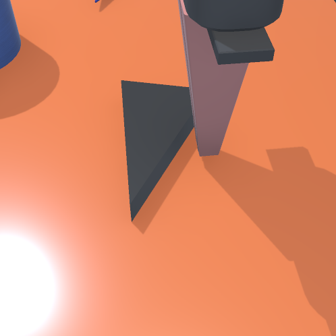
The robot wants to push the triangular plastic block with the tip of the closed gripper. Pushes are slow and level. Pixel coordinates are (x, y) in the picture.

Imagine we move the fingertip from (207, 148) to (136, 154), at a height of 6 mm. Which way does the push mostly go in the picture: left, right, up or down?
left

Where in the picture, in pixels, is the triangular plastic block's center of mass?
(154, 127)

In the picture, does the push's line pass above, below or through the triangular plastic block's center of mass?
Below it

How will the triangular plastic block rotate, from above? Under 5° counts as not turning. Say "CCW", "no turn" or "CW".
CW
